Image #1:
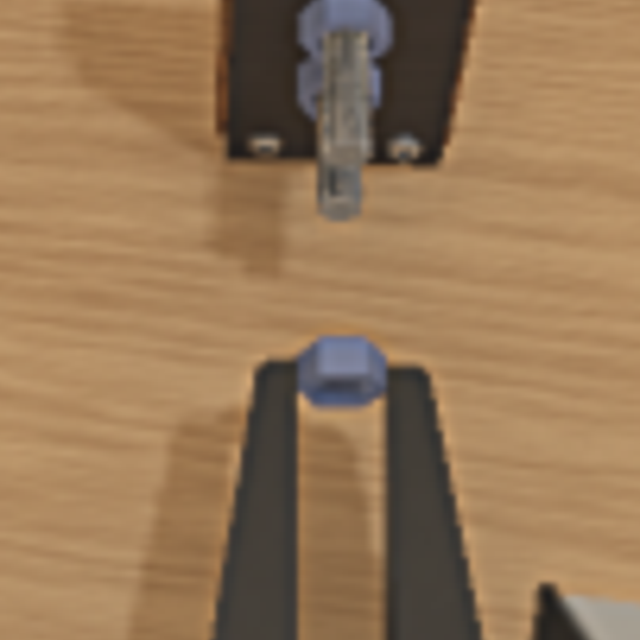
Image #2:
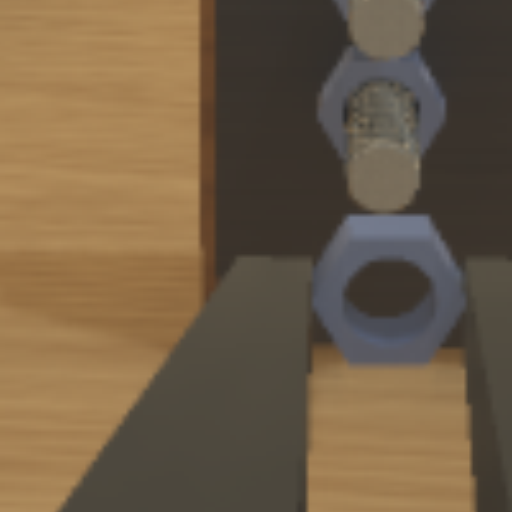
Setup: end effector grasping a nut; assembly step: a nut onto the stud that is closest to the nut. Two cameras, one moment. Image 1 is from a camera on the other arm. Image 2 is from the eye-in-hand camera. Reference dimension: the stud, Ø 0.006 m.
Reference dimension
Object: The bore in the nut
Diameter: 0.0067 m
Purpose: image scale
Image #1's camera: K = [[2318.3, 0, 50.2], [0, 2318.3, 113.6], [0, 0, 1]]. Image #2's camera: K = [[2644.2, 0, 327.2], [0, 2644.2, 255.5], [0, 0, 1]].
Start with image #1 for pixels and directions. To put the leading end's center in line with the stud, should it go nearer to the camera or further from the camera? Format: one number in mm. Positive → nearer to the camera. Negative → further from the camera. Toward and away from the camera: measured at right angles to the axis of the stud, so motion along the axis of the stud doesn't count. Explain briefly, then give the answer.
Image #1: leading end at (340, 354), stud at (339, 210)
Image #2: leading end at (386, 275), stud at (383, 179)
Let g be the gap along the axis, d the offset away from image #1's camera, and s the offset to the right in image #1
s ≈ -0.1 mm
In image #1 it looks 17.6 mm out along the axis: 0.85 g + 0.52 d = 17.6
In image #2 it looks 6.9 mm out along the axis: 0.32 g + 0.95 d - 0.02 s = 6.9
Solving: g = 20.5 mm, d = 0.4 mm
=> +0.4
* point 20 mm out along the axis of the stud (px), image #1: (340, 349)
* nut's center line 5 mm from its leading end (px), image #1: (342, 390)
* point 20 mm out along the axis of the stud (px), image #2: (386, 269)
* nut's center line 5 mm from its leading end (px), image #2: (389, 301)
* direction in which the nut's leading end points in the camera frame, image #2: [-0.03, -0.36, 0.93]
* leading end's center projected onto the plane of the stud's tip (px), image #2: (383, 183)
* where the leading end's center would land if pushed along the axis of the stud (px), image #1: (339, 211)
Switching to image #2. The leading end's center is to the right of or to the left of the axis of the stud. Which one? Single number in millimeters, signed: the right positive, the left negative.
-0.1
